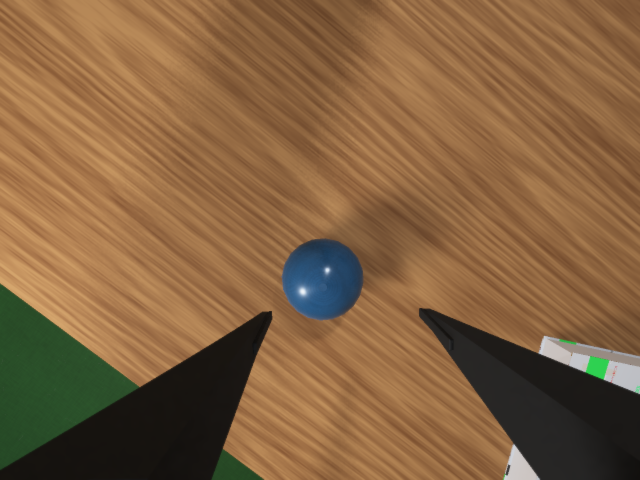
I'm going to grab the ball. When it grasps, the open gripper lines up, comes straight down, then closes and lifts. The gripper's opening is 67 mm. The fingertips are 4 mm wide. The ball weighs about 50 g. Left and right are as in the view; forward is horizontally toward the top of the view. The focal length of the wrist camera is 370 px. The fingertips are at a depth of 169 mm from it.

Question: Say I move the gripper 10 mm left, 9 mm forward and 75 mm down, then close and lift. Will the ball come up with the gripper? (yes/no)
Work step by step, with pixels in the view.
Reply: Open fingertips: (271, 268) and (373, 266)
Their height above the table: 31 mm
Way in: clear.
The fingers overlap it by 22 mm from their tips.
Width at the pads: 51 mm
Once gripped, the pads press on it about 20° from head-on.
Weight: about 50 g
Center of mass: (322, 278), 8 mm horizontally from the middle of where it's gripped
The pads can hold that.
Answer: yes
